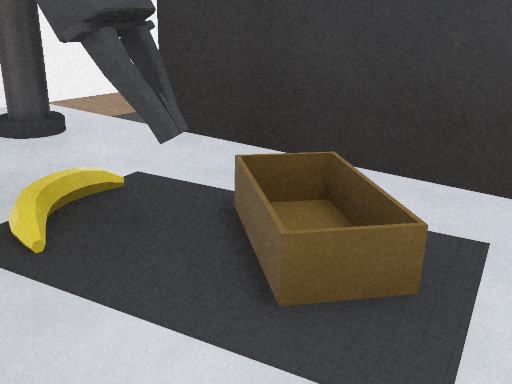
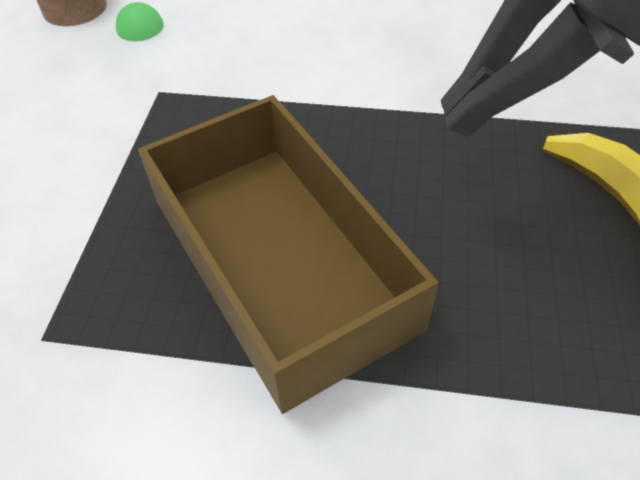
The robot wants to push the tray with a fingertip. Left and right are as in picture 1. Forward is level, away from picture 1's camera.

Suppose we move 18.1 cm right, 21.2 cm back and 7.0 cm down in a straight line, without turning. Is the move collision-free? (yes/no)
no
